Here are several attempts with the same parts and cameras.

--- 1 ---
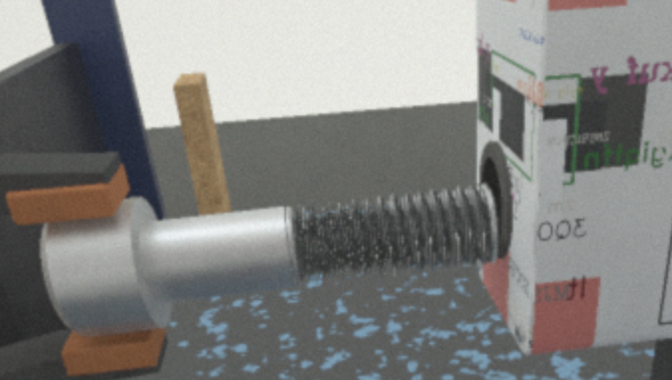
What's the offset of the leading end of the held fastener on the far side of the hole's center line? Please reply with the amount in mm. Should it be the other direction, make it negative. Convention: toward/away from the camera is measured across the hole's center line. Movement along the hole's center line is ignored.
0.5

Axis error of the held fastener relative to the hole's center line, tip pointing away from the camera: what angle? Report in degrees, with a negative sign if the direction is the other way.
-1.9

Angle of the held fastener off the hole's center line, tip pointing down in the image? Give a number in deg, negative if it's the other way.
-0.9
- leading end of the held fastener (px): [490, 223]

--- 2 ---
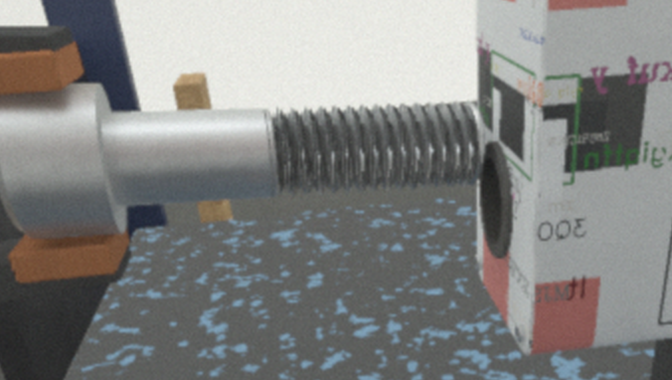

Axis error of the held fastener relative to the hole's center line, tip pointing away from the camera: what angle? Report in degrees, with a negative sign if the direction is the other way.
6.8

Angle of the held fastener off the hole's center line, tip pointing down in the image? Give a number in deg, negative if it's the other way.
2.0
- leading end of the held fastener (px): [472, 144]

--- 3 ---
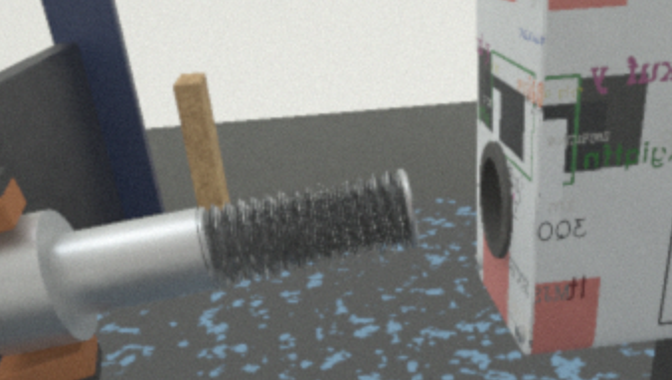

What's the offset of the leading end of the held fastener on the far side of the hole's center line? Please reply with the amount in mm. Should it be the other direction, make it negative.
0.2

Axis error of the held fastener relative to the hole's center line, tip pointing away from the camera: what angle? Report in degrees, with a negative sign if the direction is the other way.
-1.4

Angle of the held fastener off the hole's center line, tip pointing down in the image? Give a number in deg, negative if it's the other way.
-5.4
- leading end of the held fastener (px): [410, 208]

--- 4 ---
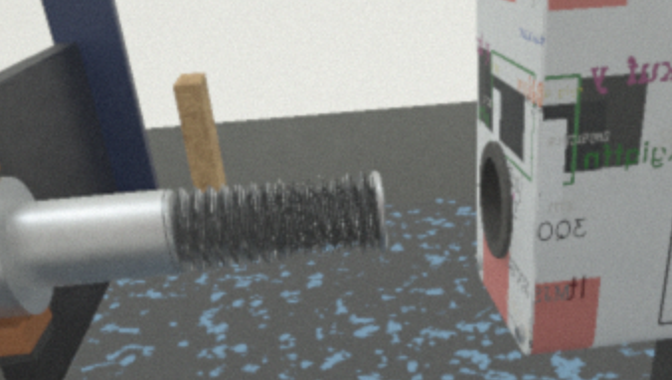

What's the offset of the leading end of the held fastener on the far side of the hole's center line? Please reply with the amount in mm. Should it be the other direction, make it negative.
0.0

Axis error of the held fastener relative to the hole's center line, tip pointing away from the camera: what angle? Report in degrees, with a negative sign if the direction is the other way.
0.0

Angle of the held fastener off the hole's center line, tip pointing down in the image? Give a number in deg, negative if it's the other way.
0.0
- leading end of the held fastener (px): [382, 211]

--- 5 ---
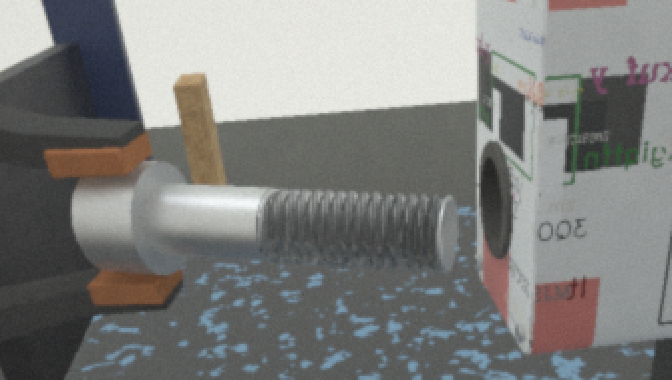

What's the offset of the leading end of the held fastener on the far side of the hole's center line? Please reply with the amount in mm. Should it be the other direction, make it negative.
6.2

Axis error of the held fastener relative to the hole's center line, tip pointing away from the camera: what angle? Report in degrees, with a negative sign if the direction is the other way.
-22.3

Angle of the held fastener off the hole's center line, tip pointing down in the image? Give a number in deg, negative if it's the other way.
8.2
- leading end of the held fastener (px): [450, 235]

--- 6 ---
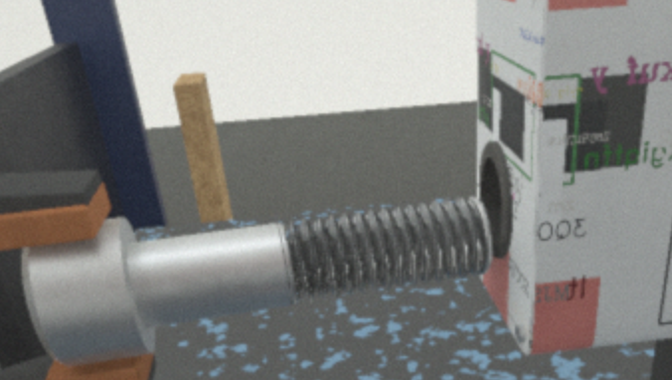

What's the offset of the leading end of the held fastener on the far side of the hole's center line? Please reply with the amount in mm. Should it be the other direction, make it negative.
2.3

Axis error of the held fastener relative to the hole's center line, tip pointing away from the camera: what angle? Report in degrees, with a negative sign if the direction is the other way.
5.3

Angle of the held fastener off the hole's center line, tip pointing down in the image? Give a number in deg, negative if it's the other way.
-2.3
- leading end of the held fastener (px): [480, 235]

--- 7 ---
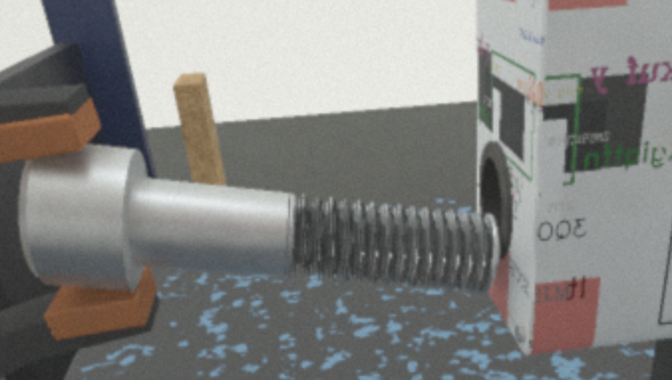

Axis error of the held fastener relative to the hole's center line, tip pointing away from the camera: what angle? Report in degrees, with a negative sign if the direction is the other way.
3.6

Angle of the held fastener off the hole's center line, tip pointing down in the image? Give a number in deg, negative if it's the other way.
11.0
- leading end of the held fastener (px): [488, 254]

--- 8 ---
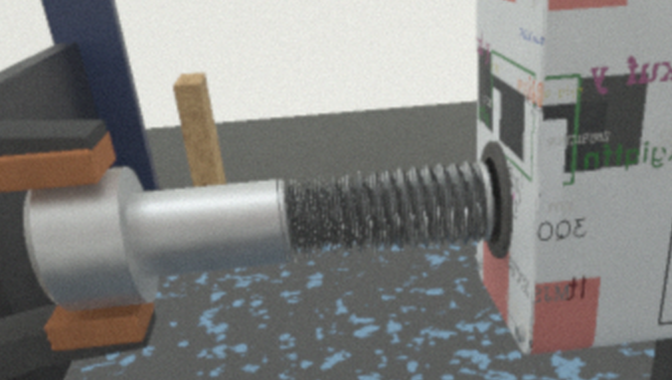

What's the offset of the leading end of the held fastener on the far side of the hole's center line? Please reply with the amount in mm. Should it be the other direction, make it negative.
-0.2

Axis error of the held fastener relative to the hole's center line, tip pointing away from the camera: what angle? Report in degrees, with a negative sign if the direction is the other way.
-0.2

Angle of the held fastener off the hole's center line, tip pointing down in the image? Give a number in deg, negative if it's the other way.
-0.2
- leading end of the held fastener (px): [485, 201]
